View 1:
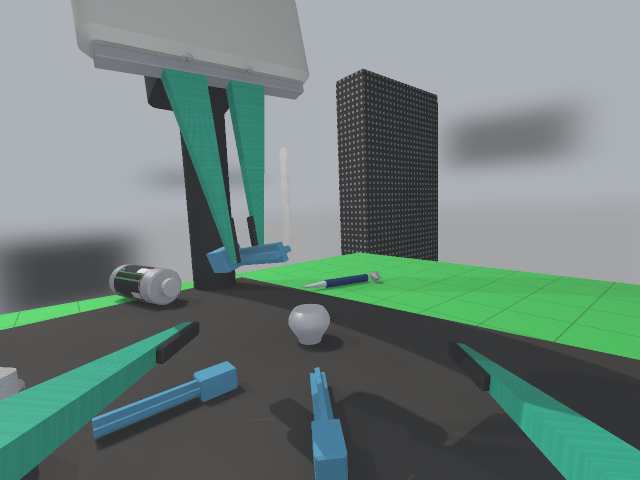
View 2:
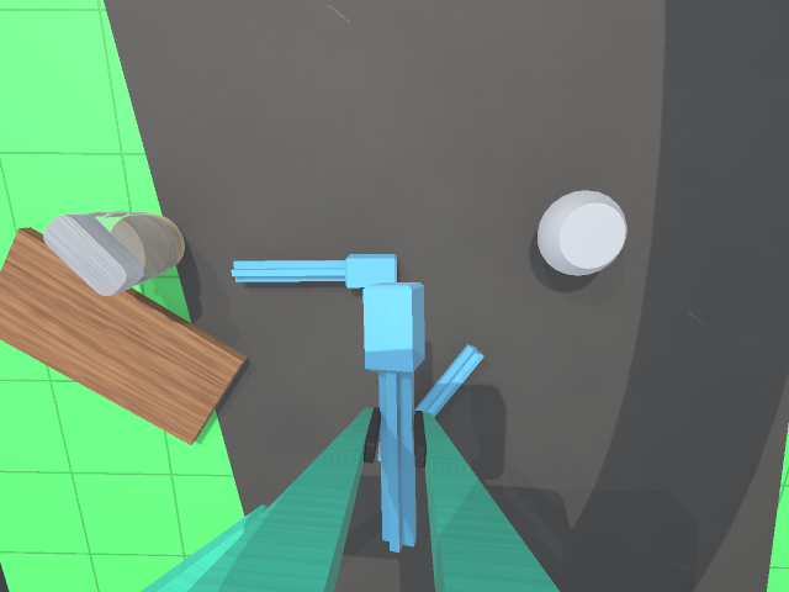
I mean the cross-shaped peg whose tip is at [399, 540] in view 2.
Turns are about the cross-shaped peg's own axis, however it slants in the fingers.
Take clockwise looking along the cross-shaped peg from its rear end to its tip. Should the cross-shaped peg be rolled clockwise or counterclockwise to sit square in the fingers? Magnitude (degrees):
Counterclockwise, 16°

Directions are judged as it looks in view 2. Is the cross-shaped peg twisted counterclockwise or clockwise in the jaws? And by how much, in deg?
Clockwise, 16°

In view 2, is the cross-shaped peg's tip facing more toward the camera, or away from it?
Away
